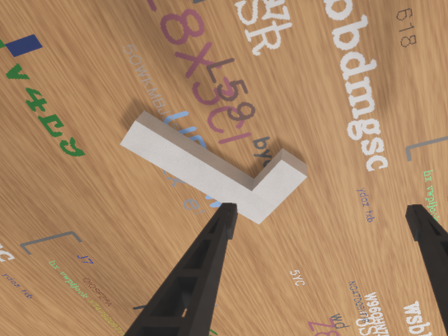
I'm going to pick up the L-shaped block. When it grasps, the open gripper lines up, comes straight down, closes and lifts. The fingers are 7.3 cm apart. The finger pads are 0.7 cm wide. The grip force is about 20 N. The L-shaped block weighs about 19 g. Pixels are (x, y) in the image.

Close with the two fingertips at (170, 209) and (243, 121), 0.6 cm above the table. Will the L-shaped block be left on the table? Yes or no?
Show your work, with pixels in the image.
Way in: clear.
The fingers overlap it by 0.5 cm from their tips.
Width at the pads: 1.6 cm
Once gripped, the pads press on it head-on.
Weight: about 19 g
Center of mass: (223, 172), 1.1 cm horizontally from the middle of where it's gripped
The pads can hold that.
Answer: No
